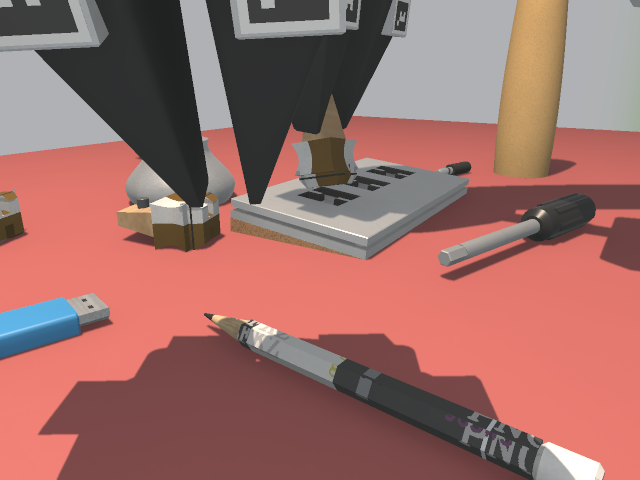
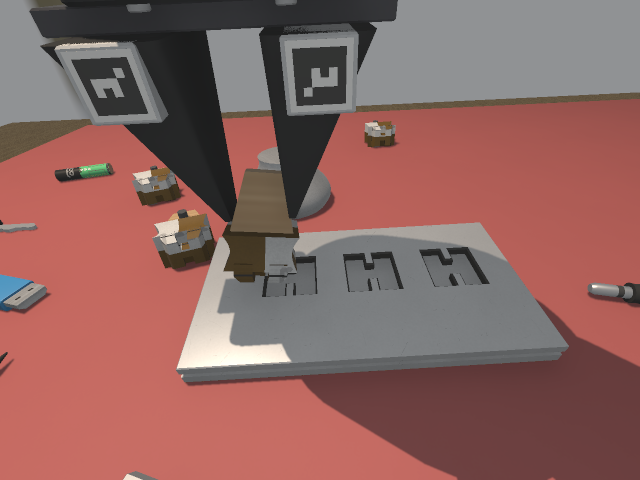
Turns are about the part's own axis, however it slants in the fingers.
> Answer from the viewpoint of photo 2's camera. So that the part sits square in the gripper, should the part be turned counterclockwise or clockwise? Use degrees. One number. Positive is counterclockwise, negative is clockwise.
-5
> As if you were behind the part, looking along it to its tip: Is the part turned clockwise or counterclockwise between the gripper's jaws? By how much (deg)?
counterclockwise, 5°
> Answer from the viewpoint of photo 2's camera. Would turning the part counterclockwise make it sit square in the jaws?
no
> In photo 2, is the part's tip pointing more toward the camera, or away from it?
away
